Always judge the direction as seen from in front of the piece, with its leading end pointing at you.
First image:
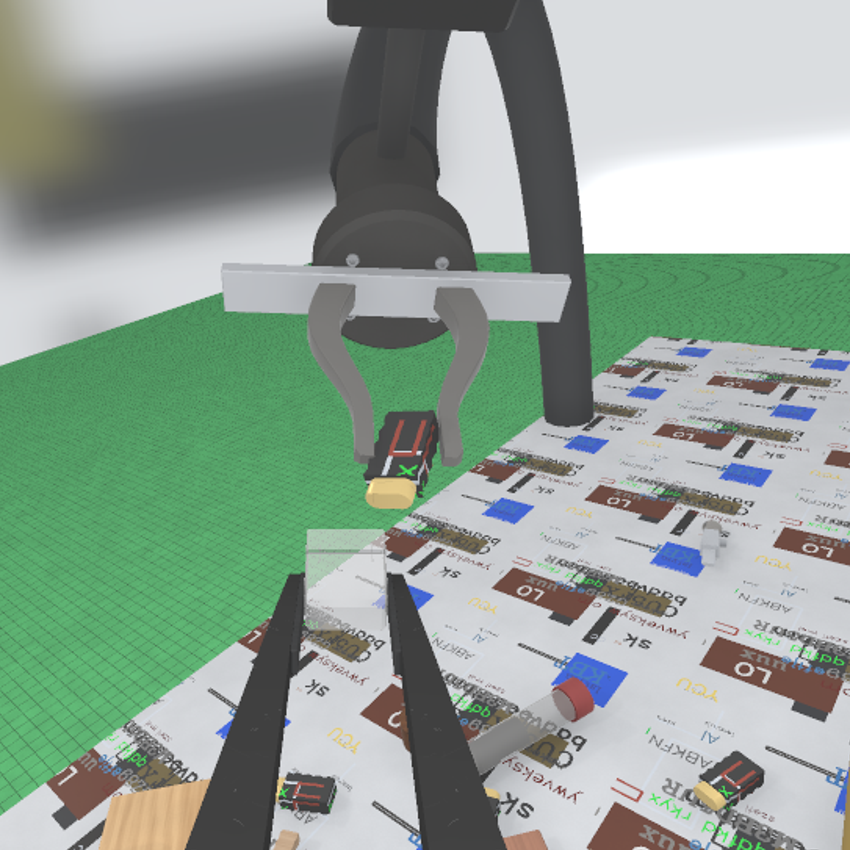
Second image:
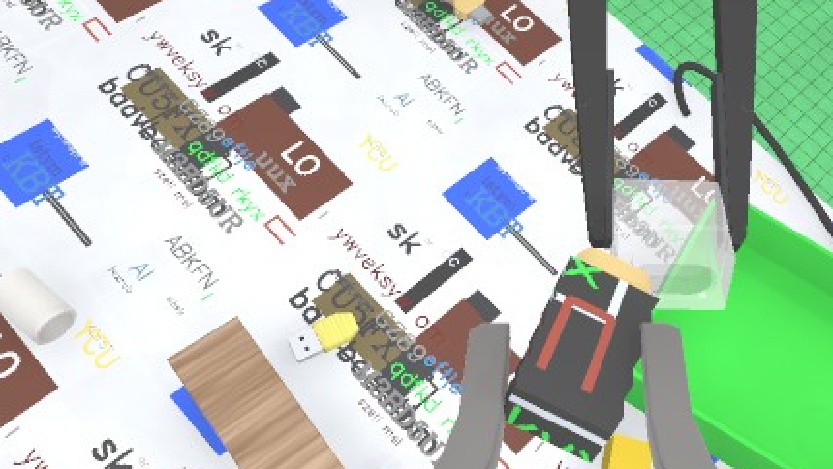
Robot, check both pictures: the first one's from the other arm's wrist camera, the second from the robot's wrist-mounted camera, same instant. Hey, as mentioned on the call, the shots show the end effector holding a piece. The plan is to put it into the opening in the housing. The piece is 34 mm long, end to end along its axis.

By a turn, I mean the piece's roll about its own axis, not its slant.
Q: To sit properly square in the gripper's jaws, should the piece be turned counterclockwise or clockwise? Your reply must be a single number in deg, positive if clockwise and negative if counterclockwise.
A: 20.4

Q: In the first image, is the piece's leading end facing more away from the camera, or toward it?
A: toward

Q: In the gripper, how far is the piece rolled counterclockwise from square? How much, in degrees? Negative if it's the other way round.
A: 20.4
